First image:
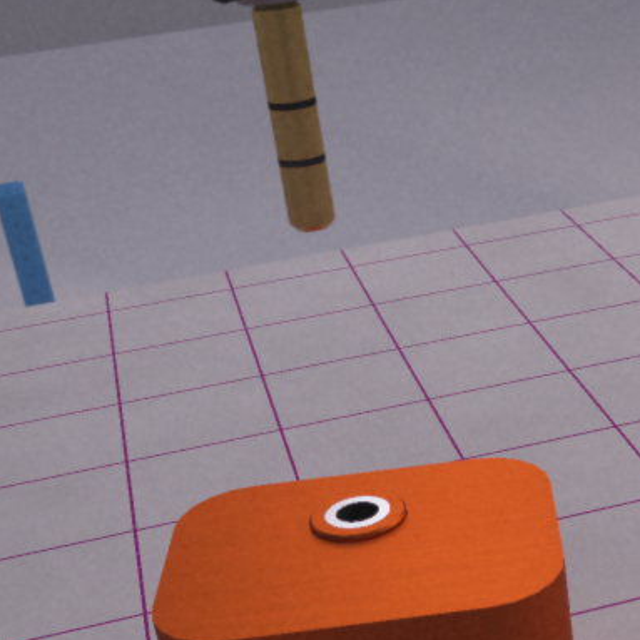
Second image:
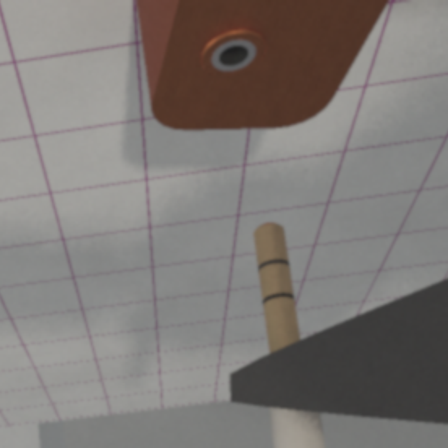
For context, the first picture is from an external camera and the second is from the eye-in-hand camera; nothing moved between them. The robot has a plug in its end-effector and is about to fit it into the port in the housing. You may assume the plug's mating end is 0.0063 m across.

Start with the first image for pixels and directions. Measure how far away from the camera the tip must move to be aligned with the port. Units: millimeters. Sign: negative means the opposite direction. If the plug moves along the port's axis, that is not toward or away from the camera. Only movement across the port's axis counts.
0.4
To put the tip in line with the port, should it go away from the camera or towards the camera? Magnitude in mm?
Away, 0.4 mm
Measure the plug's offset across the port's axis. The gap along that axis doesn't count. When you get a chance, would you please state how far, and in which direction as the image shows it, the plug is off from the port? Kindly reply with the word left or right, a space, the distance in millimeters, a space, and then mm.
right 1.1 mm
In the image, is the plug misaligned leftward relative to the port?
No
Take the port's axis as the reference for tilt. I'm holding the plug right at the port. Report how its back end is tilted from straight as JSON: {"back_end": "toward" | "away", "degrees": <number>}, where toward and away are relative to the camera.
{"back_end": "away", "degrees": 2}
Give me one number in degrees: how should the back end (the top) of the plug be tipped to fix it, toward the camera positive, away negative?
+2°
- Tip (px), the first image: [313, 227]
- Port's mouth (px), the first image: [357, 512]
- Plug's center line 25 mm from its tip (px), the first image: [281, 39]
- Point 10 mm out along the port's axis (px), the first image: [346, 453]
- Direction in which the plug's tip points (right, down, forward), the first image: [0.08, 0.88, 0.46]
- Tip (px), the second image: [268, 227]
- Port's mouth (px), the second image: [233, 55]
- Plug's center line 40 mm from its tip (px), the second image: [294, 410]
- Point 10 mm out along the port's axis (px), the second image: [240, 92]
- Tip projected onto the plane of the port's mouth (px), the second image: [236, 52]
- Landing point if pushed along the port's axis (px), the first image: [364, 512]
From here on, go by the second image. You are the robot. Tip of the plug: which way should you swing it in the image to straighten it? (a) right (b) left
b
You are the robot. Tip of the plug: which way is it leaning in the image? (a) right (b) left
a
